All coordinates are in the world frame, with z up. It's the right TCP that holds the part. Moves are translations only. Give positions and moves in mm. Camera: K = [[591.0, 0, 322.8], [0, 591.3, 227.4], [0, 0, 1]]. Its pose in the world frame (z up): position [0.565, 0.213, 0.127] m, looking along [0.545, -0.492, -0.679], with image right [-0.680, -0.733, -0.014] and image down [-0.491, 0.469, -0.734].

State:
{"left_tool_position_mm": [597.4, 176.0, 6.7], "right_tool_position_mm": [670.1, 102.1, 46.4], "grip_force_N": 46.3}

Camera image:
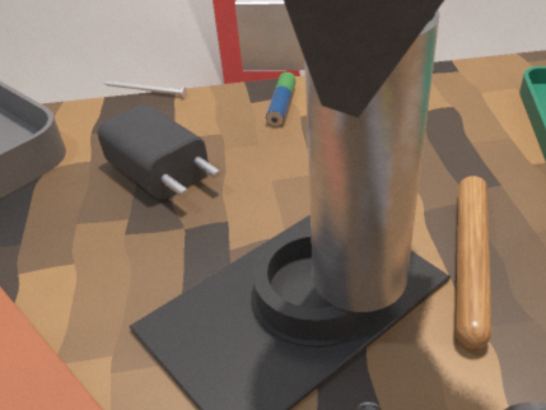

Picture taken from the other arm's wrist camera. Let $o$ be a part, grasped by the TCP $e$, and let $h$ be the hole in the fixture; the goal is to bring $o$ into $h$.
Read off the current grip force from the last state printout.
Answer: 46.3 N
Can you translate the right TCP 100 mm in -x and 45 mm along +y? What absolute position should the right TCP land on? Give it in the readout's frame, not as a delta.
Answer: [570.1, 147.1, 46.4]
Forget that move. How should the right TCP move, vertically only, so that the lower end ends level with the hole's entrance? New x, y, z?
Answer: [670.1, 102.1, 45.3]
